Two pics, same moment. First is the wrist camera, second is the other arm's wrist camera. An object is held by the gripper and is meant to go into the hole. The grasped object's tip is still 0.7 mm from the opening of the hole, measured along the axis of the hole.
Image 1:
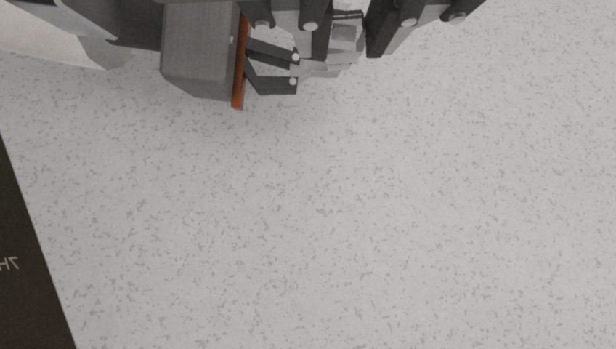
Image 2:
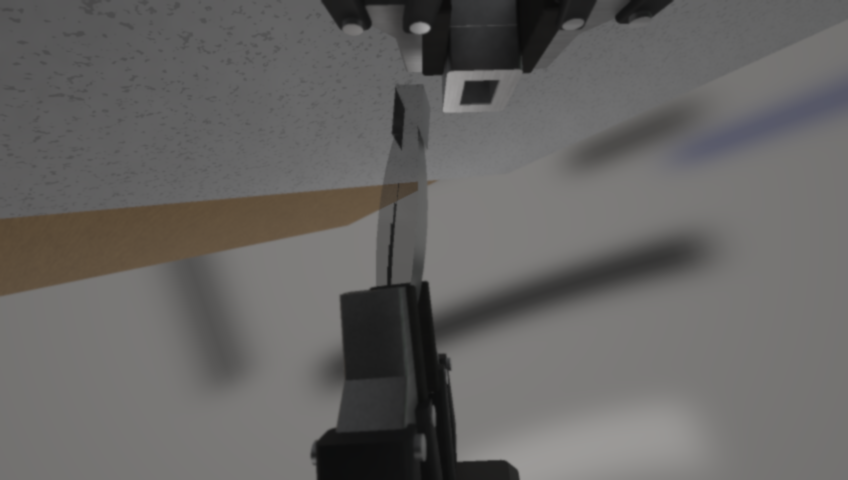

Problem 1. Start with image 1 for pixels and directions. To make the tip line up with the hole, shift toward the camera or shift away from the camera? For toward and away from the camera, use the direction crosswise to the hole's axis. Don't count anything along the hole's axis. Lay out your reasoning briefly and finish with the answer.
Image 1: tip at (338, 63), hole at (343, 32)
Image 2: tip at (413, 95), hole at (478, 93)
Let g be the gap along the axis, d the offset away from image 1's camera, and s the offset to the right in image 1
s ≈ 1.0 mm
In image 1 it looks -17.3 mm out along the axis: 0.4 g + 0.91 d - 0.01 s = -17.3
In image 2 it looks -1.3 mm out along the axis: 0.9 g + 0.12 d + 0.42 s = -1.3
Solving: g = 0.7 mm, d = -19.3 mm
Answer: away
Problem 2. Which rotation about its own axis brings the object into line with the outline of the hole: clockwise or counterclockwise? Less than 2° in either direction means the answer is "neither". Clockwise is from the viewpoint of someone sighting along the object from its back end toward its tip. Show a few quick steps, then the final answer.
Across its tip, its midline runs from (328, 64) to (348, 63)
Matched to the hole, that would run from (328, 62) to (348, 64)
So it's rolled about 9° counterclockwise
Answer: clockwise
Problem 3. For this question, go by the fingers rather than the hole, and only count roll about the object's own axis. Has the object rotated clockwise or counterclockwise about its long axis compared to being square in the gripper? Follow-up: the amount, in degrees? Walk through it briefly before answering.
Across its tip, its midline runs from (328, 64) to (348, 63)
Square in the fingers, that would run from (328, 64) to (348, 63)
So it's rolled about 0°
Answer: 0°
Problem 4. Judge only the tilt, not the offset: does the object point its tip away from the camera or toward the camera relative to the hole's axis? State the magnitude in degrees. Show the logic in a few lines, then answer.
Tip at (338, 63)
50 mm back along its center line: (344, 36)
If it were straight, that would be at (347, 25)
The difference has a component of 11.2 px toward the camera
At about 2.36 px/mm, that's 11.2 / 2.36 = 4.7 mm
Its back end leans asin(4.7 / 50) = 5° that way, so its tip points away from the camera
Answer: away, 5°
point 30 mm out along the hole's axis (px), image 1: (349, 6)
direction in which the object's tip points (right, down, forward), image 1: [0.06, -0.16, 0.99]
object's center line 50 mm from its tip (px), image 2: (401, 265)
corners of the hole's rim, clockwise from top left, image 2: (465, 81), (499, 80), (490, 104), (460, 105)
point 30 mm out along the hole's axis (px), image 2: (483, 192)
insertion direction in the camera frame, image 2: [-0.03, -0.99, 0.10]
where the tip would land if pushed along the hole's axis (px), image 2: (413, 93)
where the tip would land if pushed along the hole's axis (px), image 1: (338, 64)
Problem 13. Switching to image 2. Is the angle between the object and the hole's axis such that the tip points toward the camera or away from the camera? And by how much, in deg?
away, 1°
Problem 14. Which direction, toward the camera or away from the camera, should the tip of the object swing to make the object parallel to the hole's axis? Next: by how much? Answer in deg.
toward, 1°
